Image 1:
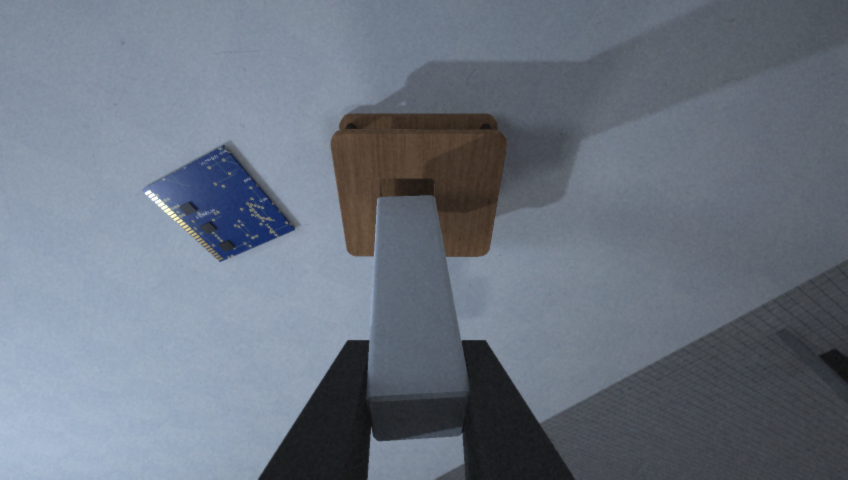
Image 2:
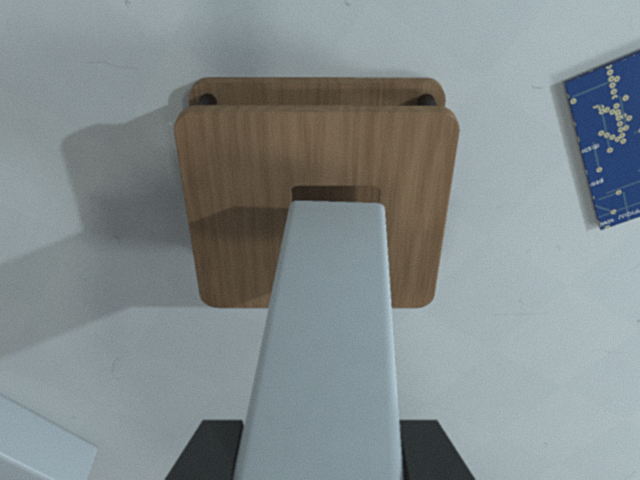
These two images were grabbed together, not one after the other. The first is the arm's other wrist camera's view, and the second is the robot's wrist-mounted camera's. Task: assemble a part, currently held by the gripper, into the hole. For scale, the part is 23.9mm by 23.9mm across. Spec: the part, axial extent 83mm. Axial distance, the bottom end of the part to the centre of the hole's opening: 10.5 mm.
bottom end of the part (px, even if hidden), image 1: (406,218)
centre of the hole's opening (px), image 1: (407,202)
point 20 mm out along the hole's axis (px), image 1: (406,228)
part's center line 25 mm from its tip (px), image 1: (409,258)
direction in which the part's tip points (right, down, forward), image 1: [-0.06, -0.63, 0.77]
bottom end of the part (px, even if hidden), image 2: (336,240)
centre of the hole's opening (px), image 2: (334,223)
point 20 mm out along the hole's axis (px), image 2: (336,268)
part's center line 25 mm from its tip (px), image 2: (332,300)
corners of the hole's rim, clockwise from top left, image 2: (290,185), (381,185), (375,258), (292,258)
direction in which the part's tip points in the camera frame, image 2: [0.06, -0.55, 0.84]
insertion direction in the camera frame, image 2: [0.00, -0.58, 0.81]
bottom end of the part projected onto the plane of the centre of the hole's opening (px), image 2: (335,218)
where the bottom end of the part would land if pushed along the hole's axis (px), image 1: (407,205)
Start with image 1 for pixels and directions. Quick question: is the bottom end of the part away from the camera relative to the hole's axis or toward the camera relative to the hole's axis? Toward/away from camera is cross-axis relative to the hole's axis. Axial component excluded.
away
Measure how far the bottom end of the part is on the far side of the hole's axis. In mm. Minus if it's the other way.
+1.7
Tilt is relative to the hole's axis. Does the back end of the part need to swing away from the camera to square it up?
No
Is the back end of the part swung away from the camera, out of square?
Yes
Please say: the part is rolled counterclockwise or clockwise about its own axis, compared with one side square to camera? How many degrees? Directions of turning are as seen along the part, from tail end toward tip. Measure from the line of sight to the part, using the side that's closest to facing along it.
2° clockwise
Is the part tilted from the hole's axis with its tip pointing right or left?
left
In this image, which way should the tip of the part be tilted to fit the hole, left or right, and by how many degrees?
Right, 3 degrees
